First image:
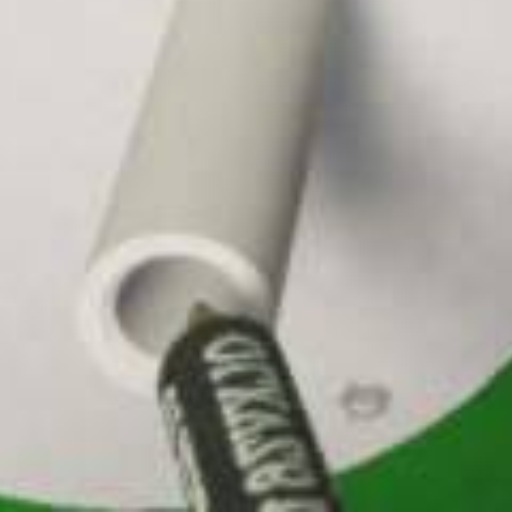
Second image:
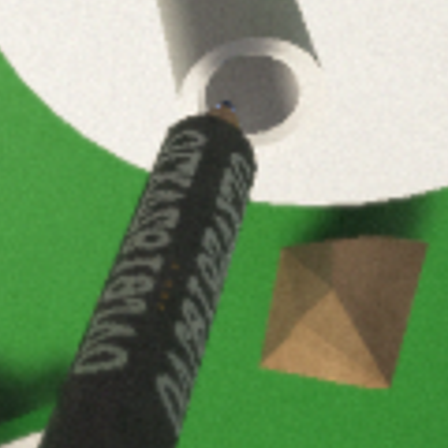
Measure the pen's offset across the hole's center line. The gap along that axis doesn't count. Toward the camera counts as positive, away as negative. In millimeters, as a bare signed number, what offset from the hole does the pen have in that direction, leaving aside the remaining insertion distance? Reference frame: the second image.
1.5

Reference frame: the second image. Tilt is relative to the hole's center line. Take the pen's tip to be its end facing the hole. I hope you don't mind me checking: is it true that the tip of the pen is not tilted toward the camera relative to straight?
Yes

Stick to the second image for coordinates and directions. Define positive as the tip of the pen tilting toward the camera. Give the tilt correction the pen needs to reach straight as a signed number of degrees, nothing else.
15

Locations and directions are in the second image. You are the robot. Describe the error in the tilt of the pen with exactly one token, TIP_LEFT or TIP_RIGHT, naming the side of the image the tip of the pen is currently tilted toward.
TIP_RIGHT

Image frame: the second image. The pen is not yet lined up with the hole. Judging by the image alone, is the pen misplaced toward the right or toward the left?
Toward the left

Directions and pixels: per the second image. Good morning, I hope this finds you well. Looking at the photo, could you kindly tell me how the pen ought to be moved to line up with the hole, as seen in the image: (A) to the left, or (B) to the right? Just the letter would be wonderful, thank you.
B
